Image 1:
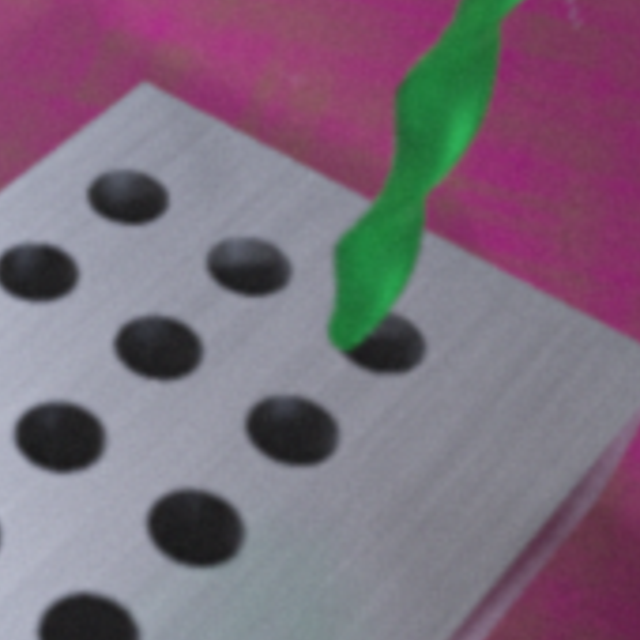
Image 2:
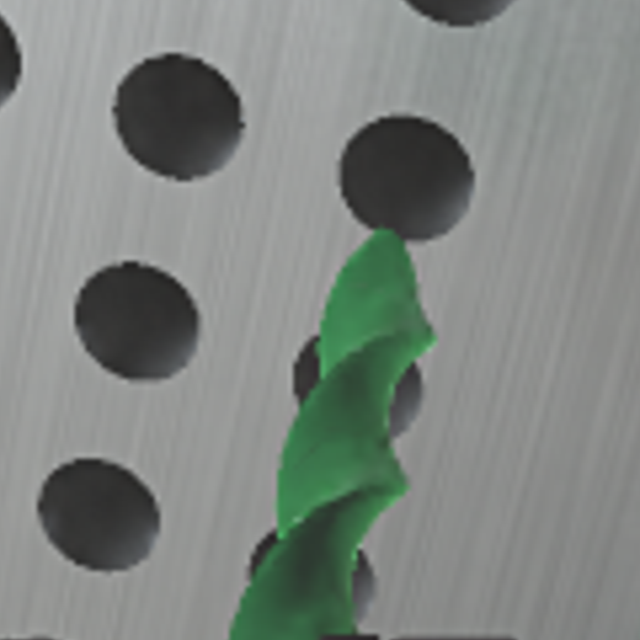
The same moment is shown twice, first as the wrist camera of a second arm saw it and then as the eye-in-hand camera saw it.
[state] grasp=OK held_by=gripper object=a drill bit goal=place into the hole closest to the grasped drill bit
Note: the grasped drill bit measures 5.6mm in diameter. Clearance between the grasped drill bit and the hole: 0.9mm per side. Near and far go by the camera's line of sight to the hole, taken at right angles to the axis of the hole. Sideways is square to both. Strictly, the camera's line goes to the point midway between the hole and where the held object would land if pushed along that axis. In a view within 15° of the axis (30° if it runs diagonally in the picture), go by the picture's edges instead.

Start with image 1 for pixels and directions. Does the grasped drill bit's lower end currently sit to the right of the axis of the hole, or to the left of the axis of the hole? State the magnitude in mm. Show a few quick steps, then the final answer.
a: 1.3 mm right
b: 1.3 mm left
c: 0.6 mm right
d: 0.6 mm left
Leading end at (345, 323), hole at (292, 430)
Gap along the axis ≈ 13.0 mm
Pushed straight in, it lands at (308, 436)
Its miss has a component of 17.3 px right
Scale that way ≈ 13.12 px/mm
Offset = 17.3 / 13.12 = 1.3 mm
Answer: a
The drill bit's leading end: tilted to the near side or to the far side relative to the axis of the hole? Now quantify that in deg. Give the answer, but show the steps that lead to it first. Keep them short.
If it were straight, the drill bit would be seen about 46° from end-on
It's seen about 45° from end-on
Its tail end leans 46 - 45 = 1° to the near side, so its leading end points to the far side
Answer: Far side, 1°
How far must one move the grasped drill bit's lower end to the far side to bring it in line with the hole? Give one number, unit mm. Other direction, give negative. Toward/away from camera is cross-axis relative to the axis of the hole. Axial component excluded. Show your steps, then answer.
Image 1: leading end at (345, 323), hole at (292, 430)
Image 2: leading end at (391, 279), hole at (406, 179)
Let g be the gap along the axis, d the offset away from image 1's camera, and s the offset to the right in image 1
s ≈ 1.3 mm
In image 1 it looks 8.5 mm out along the axis: 0.67 g + 0.75 d - 0.01 s = 8.5
In image 2 it looks 4.9 mm out along the axis: 0.41 g - 0.8 d - 0.44 s = 4.9
Solving: g = 12.9 mm, d = -0.2 mm
Answer: 0.2
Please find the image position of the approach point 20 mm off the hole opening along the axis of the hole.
(350, 247)
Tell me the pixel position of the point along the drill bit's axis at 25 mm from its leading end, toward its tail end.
(462, 49)
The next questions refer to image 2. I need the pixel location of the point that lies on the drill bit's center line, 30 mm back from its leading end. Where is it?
(312, 604)
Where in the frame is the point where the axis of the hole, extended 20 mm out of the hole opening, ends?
(339, 338)
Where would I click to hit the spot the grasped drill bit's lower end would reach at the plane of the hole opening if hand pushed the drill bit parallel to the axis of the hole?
(430, 180)
